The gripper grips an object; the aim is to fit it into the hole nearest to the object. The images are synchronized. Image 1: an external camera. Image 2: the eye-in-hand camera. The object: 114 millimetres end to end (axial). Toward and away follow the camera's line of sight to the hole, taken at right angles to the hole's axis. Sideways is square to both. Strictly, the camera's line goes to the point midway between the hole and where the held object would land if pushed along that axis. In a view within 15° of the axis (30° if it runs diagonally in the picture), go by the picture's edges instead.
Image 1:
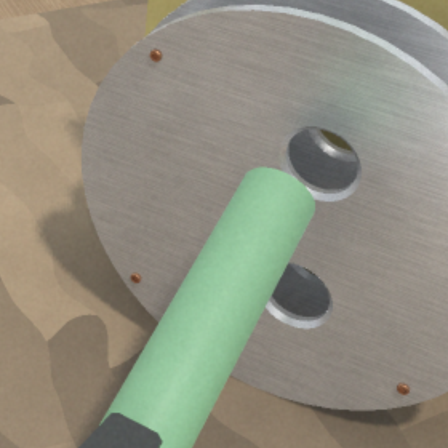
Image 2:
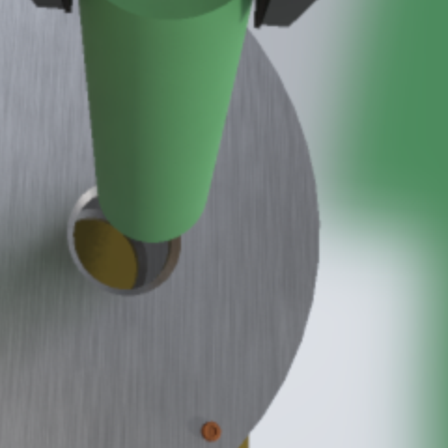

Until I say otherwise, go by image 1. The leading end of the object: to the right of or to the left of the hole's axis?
left

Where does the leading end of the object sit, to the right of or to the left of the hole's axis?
left

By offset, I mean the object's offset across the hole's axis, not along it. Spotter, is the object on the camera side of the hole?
No

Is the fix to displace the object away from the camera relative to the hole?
No

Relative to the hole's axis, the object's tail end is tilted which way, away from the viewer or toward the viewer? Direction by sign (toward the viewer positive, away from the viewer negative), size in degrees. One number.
-15.9

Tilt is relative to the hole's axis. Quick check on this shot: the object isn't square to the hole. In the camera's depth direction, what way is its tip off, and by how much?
Toward the camera, 15.9°
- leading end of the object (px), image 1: (278, 194)
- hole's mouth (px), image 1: (319, 164)
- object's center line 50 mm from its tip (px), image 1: (216, 308)
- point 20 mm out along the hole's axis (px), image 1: (299, 193)
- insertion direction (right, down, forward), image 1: [0.51, -0.44, 0.74]
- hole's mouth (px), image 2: (125, 236)
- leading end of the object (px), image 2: (152, 188)
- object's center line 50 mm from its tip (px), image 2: (157, 109)
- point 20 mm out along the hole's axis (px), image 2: (148, 216)
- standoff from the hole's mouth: 24.0 mm
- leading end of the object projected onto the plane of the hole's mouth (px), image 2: (123, 214)
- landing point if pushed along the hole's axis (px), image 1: (303, 160)

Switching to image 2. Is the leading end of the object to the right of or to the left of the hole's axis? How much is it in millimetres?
left, 0.3 mm

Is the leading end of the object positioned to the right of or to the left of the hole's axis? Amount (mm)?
left, 0.3 mm
